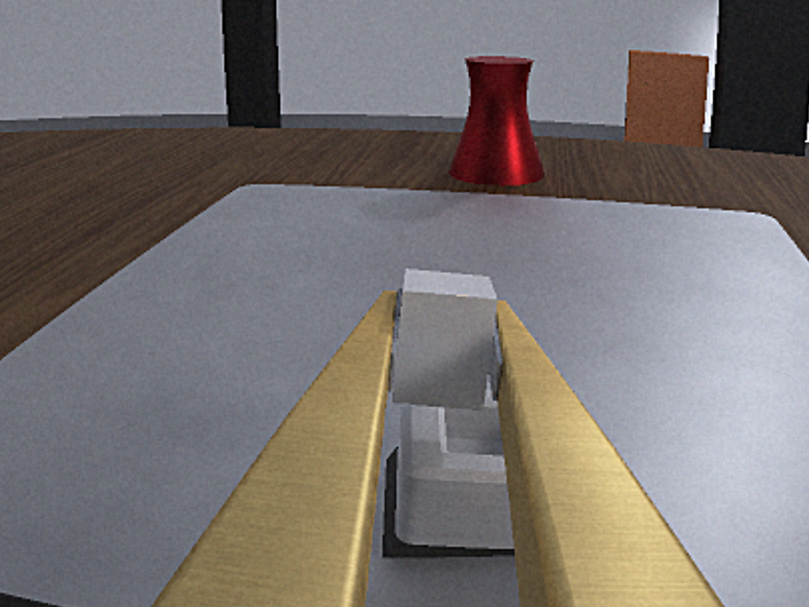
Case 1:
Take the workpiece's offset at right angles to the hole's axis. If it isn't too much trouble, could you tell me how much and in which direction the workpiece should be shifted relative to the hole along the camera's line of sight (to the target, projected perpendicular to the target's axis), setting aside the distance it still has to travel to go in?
6.9 mm away from the camera
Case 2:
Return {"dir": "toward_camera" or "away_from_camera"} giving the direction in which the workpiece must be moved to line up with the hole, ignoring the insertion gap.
{"dir": "away_from_camera"}
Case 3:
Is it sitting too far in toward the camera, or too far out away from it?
Too far in toward the camera
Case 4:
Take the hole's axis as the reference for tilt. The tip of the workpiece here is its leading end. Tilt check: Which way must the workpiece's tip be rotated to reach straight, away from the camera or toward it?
The tip must be rotated 8° away from the camera.
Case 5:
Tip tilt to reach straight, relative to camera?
8° away from the camera.
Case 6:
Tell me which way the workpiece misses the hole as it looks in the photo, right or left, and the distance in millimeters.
Left, 13.5 millimeters
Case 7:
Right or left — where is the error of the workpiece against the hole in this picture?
Left
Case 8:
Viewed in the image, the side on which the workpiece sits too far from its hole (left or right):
Left
